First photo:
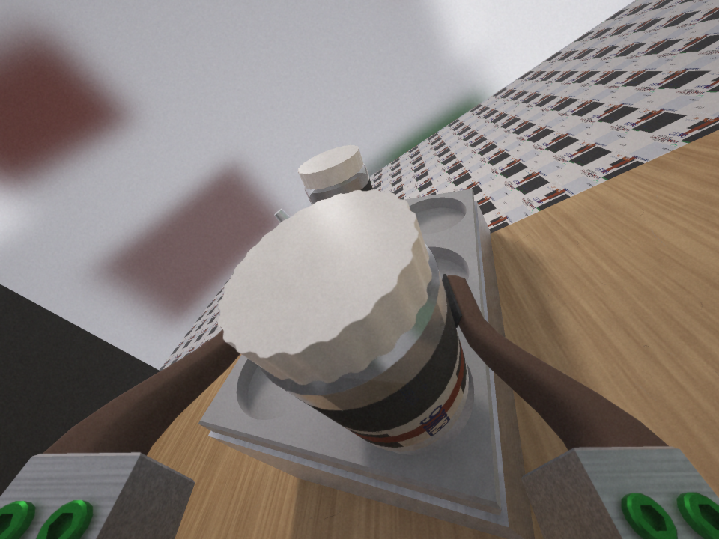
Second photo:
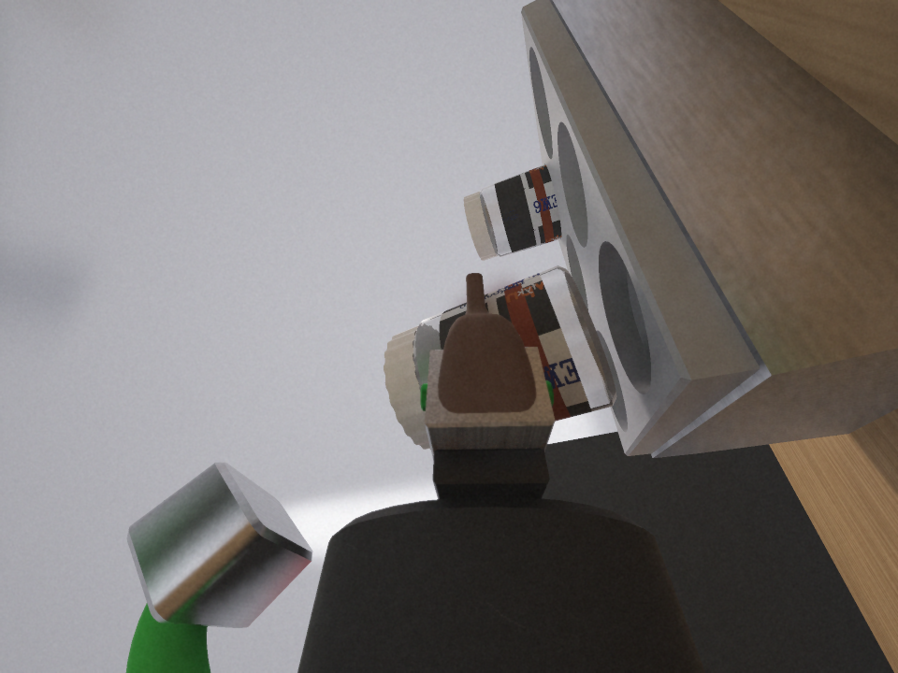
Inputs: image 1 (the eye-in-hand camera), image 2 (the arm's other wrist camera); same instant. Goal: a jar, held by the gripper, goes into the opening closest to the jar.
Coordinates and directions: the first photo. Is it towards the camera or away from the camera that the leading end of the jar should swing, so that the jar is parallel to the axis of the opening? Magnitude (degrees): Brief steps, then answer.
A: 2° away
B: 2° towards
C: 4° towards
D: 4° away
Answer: If it were straight, the jar would be seen about 29° from end-on
It's seen about 27° from end-on
Its rear end leans 29 - 27 = 2° towards the camera, so its leading end points away from the camera
Answer: B
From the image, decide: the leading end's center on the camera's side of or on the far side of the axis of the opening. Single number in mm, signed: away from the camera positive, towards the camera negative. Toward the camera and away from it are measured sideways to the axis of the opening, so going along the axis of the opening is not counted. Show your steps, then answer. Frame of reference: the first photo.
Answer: The first photo: leading end at (399, 374), opening at (407, 381)
The second photo: leading end at (588, 332), opening at (620, 317)
Let g be the gap along the axis, d the offset away from the first photo's camera, and s the offset to the right in the first photo
s ≈ -1.9 mm
In the first photo it looks 3.4 mm out along the axis: 0.45 g + 0.89 d + 0.02 s = 3.4
In the second photo it looks 10.6 mm out along the axis: 0.98 g + 0.16 d - 0.11 s = 10.6
Solving: g = 10.9 mm, d = -1.6 mm
Answer: -1.6
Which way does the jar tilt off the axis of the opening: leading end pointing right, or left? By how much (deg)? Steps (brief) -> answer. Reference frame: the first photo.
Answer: Leading end at (399, 374)
50 mm back along its center line: (345, 301)
If it were straight, that would be at (362, 288)
The difference has a component of 19.9 px left
At about 3.64 px/mm, that's 19.9 / 3.64 = 5.5 mm
Its rear end leans asin(5.5 / 50) = 6° that way, so its leading end points right
Answer: 6° right
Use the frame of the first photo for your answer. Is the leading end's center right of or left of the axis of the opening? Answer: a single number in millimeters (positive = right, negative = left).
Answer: -1.9
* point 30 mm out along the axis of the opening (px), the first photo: (391, 342)
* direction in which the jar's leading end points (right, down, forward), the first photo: [0.39, 0.66, 0.64]
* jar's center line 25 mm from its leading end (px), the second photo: (519, 355)
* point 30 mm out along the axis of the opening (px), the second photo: (532, 337)
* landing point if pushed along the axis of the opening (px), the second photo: (622, 324)
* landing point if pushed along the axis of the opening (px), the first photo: (405, 387)
